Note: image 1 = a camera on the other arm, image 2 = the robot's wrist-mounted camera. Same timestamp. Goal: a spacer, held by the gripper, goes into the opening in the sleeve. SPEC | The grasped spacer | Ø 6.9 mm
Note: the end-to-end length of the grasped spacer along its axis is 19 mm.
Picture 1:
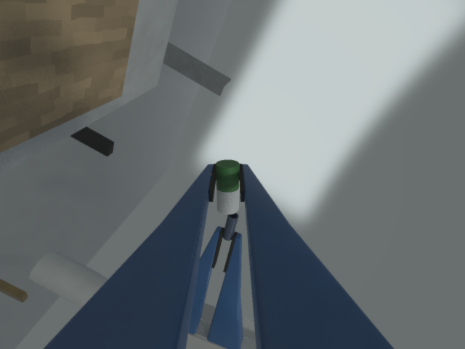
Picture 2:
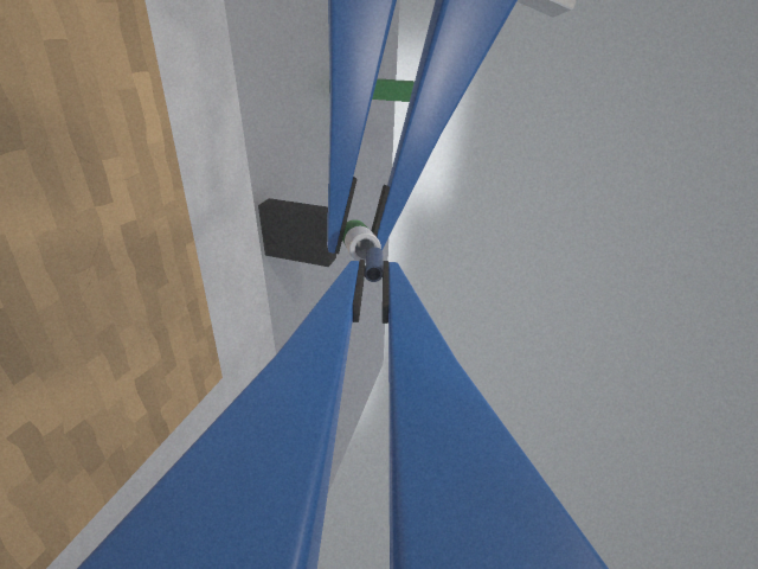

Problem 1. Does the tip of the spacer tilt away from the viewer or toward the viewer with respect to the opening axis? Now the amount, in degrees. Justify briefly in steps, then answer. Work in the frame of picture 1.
Tip at (233, 215)
10 mm back along its center line: (230, 227)
If it were straight, that would be at (233, 228)
The difference has a component of 1.4 px away from the viewer
At about 0.93 px/mm, that's 1.4 / 0.93 = 1.5 mm
Its back end leans asin(1.5 / 10) = 9° that way, so its tip points toward the viewer
=> toward, 9°
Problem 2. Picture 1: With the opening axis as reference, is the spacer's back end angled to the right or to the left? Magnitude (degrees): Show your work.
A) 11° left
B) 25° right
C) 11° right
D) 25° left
Tip at (233, 215)
10 mm back along its center line: (230, 227)
If it were straight, that would be at (233, 228)
The difference has a component of 3.0 px to the left
At about 1.57 px/mm, that's 3.0 / 1.57 = 1.9 mm
Its back end leans asin(1.9 / 10) = 11° that way, so its tip points to the right
=> A
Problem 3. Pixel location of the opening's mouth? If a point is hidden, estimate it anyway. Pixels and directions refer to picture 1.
(227, 209)
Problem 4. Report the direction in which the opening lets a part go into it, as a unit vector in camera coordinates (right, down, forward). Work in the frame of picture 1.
[0.00, -0.92, -0.40]
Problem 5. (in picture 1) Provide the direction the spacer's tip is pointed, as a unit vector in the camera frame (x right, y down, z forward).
[0.19, -0.83, -0.52]
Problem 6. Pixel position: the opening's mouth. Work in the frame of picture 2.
(365, 249)
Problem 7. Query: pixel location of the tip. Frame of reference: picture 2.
(374, 254)
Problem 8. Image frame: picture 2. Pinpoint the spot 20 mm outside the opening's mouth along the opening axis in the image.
(375, 263)
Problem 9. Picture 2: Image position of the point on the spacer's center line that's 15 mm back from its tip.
(373, 269)
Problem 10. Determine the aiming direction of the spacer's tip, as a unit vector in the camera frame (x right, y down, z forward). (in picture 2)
[0.02, -0.43, 0.90]
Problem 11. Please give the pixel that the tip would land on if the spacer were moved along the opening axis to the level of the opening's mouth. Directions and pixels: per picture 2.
(372, 251)
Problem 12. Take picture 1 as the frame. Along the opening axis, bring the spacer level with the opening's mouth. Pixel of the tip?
(233, 208)
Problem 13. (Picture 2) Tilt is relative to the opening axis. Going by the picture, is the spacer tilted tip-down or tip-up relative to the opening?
tip-up
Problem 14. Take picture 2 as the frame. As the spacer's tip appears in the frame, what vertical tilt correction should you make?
Tip tilted down
